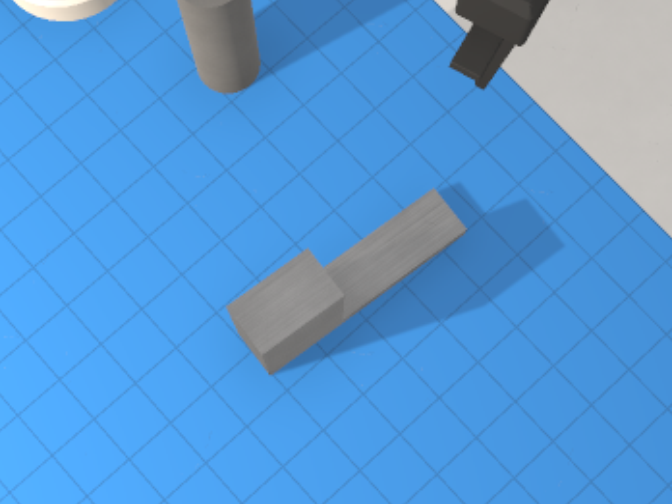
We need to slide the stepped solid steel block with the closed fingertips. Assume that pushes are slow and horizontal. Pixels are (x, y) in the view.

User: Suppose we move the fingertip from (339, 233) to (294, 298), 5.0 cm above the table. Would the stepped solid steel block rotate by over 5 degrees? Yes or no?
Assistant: Yes
